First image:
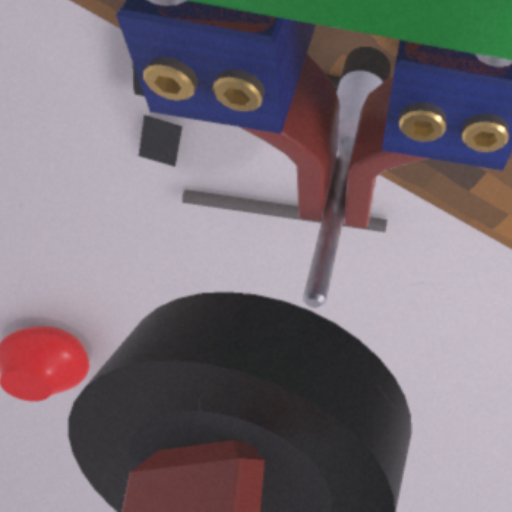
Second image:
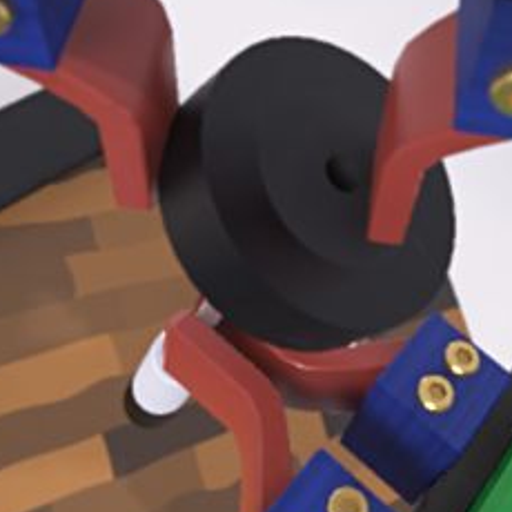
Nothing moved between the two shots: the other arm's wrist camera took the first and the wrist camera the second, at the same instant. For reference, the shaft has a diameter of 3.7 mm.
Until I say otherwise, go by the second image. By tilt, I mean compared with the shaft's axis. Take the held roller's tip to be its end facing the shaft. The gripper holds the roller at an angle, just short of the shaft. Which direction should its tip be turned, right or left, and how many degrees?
Right, 16 degrees

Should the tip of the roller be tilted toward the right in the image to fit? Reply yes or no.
yes

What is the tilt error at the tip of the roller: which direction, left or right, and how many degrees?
Left, 16°

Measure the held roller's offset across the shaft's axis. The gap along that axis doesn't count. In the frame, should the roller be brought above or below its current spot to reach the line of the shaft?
Below

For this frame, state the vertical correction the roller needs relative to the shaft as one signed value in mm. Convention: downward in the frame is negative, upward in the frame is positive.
-2.1 mm

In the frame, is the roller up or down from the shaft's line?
It's up from the line in the frame.

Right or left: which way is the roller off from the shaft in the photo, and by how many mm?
Right, 1.9 mm

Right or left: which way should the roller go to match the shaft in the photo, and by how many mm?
Left, 1.9 mm

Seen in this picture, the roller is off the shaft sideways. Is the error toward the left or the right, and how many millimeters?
Toward the right, 1.9 mm
